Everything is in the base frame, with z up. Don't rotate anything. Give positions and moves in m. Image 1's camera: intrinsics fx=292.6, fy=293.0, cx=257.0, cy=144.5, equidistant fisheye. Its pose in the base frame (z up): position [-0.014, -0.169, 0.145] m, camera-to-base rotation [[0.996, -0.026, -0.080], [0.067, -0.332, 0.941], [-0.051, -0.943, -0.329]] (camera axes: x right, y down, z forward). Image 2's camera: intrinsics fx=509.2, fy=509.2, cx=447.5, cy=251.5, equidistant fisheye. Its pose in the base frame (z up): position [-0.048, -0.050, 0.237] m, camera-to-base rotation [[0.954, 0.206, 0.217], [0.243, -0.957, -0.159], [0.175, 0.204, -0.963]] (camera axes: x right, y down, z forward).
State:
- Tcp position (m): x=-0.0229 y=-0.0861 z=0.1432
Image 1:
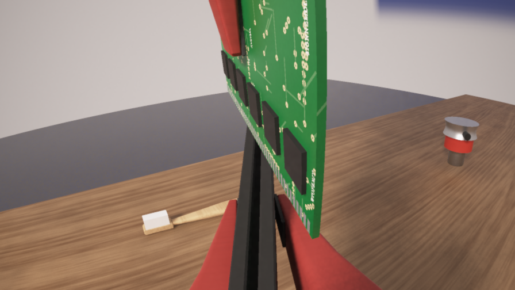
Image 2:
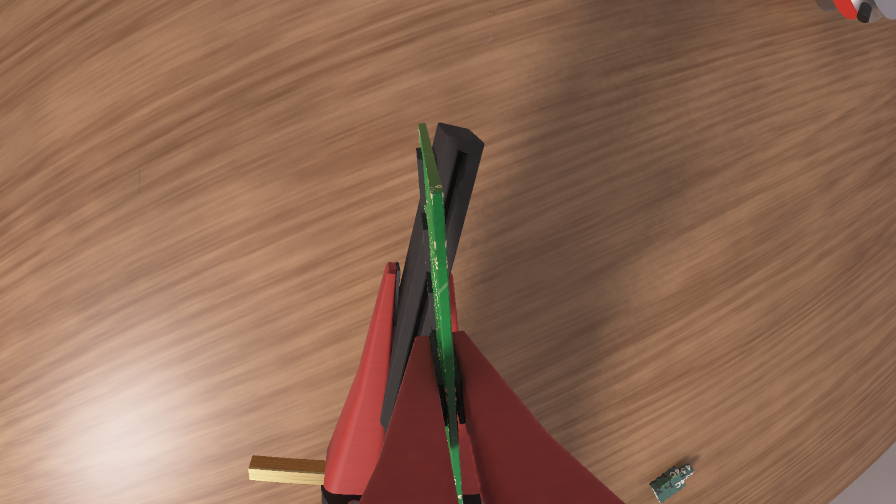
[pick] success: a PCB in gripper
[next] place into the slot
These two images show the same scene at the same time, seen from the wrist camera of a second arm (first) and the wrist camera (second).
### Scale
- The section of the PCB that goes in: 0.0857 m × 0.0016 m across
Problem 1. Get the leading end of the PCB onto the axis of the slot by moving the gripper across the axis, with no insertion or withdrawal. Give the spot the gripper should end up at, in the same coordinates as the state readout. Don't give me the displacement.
x=-0.0231 y=-0.0942 z=0.1417
